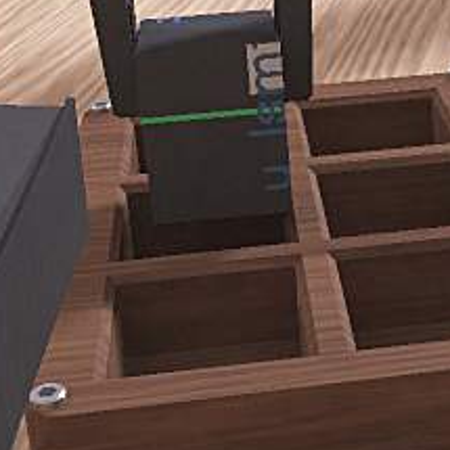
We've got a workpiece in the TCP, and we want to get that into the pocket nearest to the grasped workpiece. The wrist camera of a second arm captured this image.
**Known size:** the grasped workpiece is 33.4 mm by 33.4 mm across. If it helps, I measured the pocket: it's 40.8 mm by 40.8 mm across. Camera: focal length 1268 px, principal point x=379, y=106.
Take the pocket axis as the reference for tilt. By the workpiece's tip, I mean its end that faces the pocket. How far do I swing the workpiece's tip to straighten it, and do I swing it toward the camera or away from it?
4°, away from the camera
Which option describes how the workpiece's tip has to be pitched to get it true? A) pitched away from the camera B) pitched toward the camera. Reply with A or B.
A
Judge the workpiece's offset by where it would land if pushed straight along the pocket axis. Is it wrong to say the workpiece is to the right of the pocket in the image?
No
